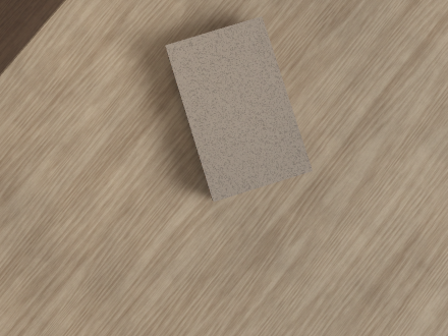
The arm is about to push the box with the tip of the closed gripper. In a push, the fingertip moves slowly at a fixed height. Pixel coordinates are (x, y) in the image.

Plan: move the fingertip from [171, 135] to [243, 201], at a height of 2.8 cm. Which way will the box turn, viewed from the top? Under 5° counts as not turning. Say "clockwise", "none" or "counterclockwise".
counterclockwise
